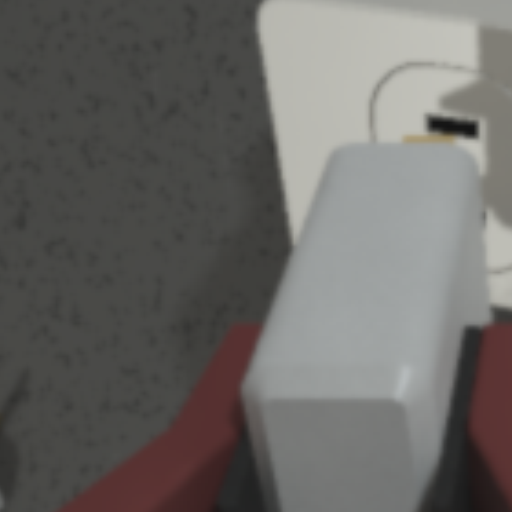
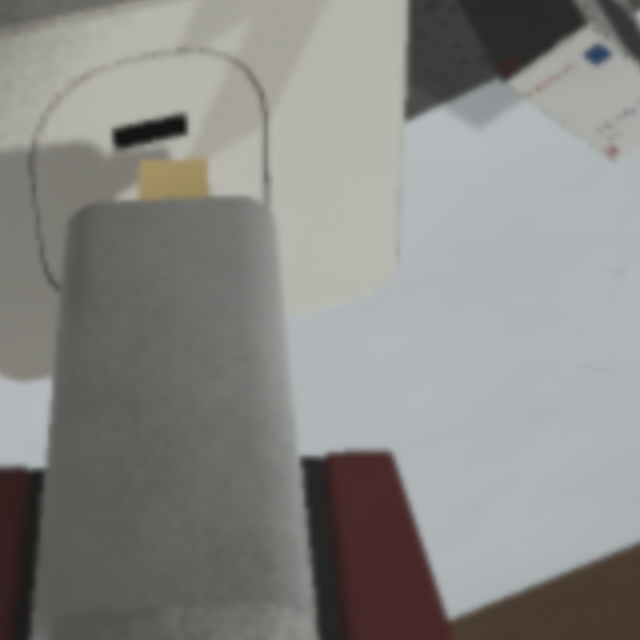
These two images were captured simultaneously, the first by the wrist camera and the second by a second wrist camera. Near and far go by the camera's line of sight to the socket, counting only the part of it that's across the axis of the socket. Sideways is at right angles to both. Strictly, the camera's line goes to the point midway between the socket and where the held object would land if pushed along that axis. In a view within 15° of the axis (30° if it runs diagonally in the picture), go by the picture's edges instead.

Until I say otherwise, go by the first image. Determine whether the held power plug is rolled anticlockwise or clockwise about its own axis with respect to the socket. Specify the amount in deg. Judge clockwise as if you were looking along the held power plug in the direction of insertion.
0°
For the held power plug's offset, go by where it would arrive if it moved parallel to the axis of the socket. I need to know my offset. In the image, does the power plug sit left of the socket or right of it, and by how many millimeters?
Left of it, 1 mm
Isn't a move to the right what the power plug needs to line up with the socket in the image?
Yes
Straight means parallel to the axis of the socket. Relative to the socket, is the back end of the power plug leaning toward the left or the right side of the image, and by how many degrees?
Toward the right side, 14 degrees
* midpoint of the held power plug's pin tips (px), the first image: (434, 185)
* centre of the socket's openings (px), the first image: (456, 172)
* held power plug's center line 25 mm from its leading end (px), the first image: (408, 290)
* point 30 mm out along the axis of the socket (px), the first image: (348, 286)
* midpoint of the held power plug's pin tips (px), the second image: (177, 220)
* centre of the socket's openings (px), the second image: (154, 187)
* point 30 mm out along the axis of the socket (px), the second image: (264, 378)
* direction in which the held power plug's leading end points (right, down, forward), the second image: [0.00, -0.57, 0.82]
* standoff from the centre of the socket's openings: 5 mm
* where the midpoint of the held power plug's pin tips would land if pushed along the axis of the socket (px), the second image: (160, 190)
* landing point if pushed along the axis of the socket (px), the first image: (451, 167)
